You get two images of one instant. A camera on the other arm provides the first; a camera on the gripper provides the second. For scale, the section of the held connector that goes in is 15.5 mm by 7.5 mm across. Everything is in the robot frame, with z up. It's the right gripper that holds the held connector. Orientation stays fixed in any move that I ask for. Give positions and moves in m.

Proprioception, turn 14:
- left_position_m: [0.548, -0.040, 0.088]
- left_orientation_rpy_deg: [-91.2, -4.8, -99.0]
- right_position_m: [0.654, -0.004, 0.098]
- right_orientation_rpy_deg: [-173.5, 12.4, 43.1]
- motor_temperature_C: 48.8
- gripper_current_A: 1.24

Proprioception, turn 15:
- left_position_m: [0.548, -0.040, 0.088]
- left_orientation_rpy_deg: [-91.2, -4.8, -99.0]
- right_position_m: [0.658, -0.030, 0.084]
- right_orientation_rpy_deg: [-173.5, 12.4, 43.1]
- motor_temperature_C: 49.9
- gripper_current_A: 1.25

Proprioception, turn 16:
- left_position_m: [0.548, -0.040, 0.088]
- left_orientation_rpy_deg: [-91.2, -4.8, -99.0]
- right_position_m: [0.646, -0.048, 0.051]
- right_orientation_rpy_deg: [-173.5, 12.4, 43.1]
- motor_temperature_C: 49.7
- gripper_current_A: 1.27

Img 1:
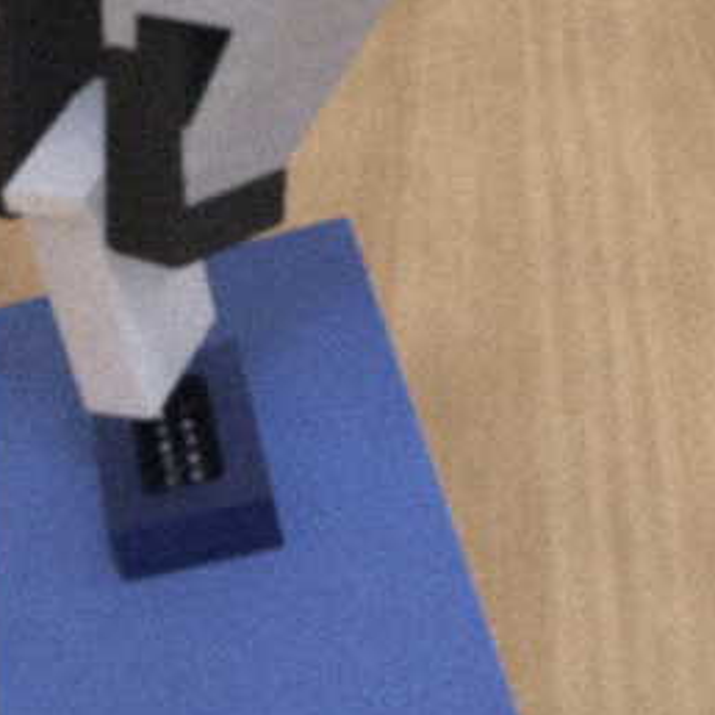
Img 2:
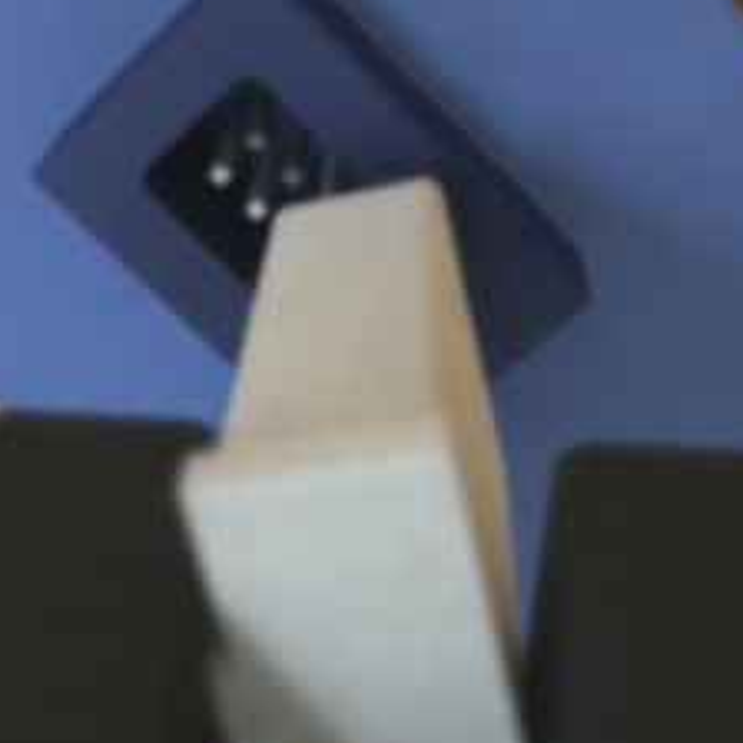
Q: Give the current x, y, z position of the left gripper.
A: [0.548, -0.040, 0.088]
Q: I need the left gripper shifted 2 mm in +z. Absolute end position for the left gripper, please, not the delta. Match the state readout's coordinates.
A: [0.548, -0.040, 0.090]
